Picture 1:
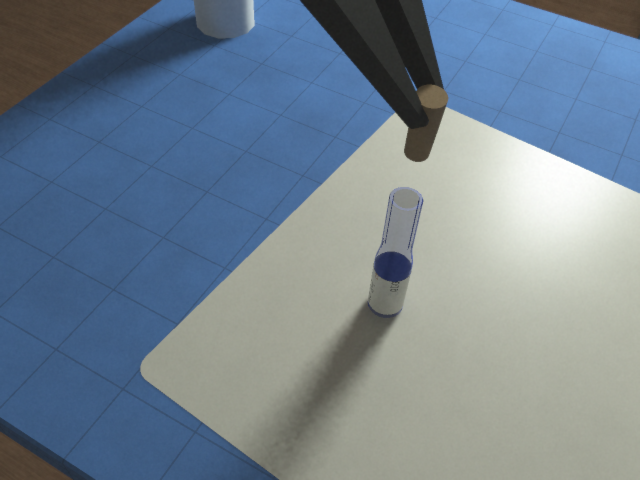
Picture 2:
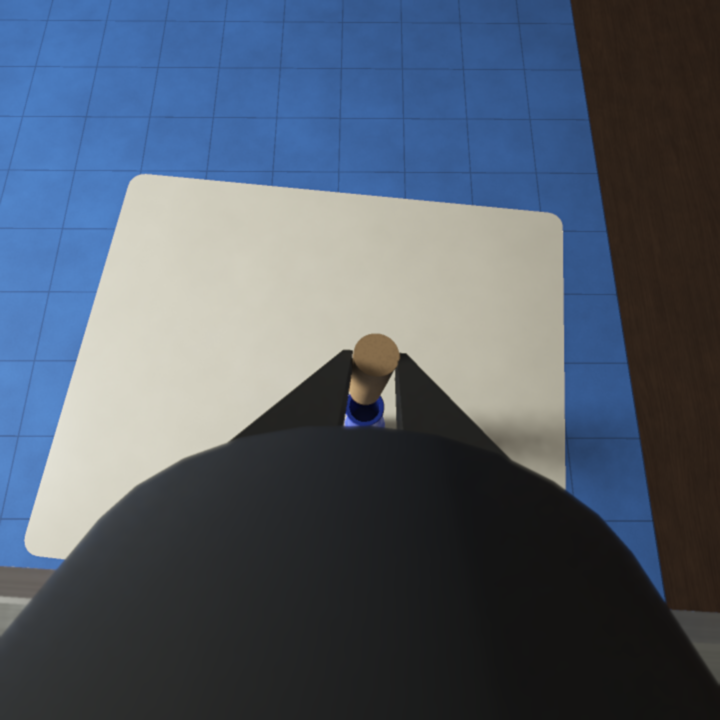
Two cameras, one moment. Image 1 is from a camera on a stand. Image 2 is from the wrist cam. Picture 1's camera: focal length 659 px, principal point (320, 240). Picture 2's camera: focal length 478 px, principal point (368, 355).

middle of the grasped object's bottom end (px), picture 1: (416, 152)
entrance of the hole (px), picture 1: (406, 198)
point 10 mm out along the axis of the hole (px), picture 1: (408, 185)
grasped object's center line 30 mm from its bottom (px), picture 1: (428, 109)
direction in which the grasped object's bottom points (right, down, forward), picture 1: [-0.05, 0.54, 0.84]
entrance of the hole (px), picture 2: (364, 406)
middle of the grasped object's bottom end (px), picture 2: (365, 388)
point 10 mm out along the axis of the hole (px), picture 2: (364, 402)
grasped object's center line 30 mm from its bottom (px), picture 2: (373, 363)
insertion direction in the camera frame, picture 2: [0.00, 0.29, 0.96]
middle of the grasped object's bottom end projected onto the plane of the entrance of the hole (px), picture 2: (365, 405)
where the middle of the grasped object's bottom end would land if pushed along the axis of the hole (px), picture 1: (407, 199)

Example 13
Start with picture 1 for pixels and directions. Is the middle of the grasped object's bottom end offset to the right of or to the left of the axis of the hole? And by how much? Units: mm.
right, 0.5 mm

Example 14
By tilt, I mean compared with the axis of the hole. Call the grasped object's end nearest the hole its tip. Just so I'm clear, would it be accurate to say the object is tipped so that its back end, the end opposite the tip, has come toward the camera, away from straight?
Yes

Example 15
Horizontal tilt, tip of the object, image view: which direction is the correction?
Right

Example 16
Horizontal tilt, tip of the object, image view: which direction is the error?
Left
